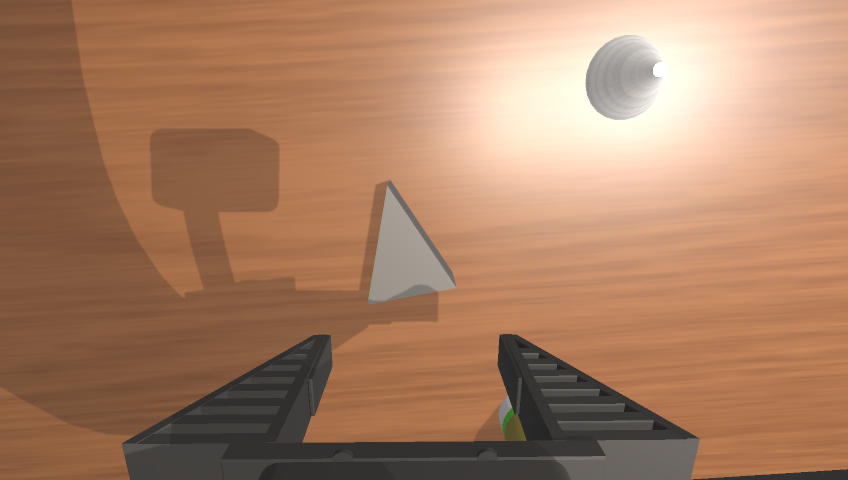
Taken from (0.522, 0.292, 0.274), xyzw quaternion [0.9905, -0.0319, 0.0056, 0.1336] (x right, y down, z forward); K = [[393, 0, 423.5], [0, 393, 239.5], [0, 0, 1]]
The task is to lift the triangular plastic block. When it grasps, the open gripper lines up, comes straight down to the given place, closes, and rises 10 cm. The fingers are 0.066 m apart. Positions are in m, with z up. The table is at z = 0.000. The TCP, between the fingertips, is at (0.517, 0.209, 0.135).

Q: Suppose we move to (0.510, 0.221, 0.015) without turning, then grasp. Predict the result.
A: It's held firmly, and lifts cleanly.

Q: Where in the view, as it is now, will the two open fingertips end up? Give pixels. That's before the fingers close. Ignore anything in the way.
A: (355, 240) and (452, 241)

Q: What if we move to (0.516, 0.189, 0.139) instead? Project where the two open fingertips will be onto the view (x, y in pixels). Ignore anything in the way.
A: (334, 402) and (499, 401)

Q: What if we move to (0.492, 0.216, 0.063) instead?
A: (312, 274) and (429, 274)

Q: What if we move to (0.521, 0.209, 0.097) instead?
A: (356, 308) and (491, 308)

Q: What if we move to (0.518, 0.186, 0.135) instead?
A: (343, 400) and (503, 399)

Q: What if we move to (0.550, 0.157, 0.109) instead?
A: (422, 411) and (555, 410)

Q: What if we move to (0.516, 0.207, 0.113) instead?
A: (342, 327) and (488, 327)

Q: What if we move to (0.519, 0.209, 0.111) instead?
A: (347, 322) and (492, 321)

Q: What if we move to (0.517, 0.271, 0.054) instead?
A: (348, 171) and (467, 172)
